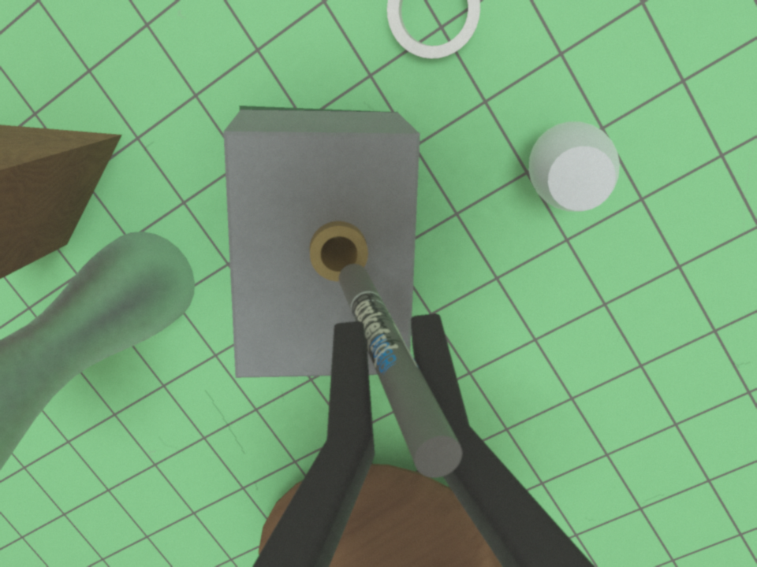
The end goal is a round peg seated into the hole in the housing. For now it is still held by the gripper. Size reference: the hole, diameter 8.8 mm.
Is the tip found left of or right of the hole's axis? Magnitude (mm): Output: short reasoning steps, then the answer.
Tip at (353, 277), hole at (339, 254)
Gap along the axis ≈ 6.7 mm
Pushed straight in, it lands at (351, 268)
Its miss has a component of 10.2 px right
Scale that way ≈ 4.22 px/mm
Offset = 10.2 / 4.22 = 2.4 mm
Final answer: Right, 2.4 mm
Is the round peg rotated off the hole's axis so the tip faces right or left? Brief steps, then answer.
Tip at (353, 277)
50 mm back along its center line: (404, 385)
If it were straight, that would be at (372, 379)
The difference has a component of 31.1 px right
At about 6.07 px/mm, that's 31.1 / 6.07 = 5.1 mm
Its tail end leans asin(5.1 / 50) = 6° that way, so its tip points left
Final answer: Left
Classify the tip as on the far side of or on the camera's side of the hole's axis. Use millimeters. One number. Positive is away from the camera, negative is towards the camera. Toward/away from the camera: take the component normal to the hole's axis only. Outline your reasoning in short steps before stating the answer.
Tip at (353, 277), hole at (339, 254)
Gap along the axis ≈ 6.7 mm
Pushed straight in, it lands at (351, 268)
Its miss has a component of 16.2 px away from the camera
Scale that way ≈ 4.0 px/mm
Offset = 16.2 / 4.0 = 4.0 mm
Final answer: 4.0
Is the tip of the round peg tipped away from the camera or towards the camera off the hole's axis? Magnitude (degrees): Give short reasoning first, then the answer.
If it were straight, the round peg would be seen about 20° from end-on
It's seen about 23° from end-on
Its tail end leans 23 - 20 = 3° away from the camera, so its tip points towards the camera
Final answer: Towards, 3 deg
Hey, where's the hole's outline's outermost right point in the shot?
(357, 251)
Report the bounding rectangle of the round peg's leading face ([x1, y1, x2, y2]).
[338, 263, 368, 291]
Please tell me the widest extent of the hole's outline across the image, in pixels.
37 px
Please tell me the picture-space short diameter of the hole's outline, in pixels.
35 px
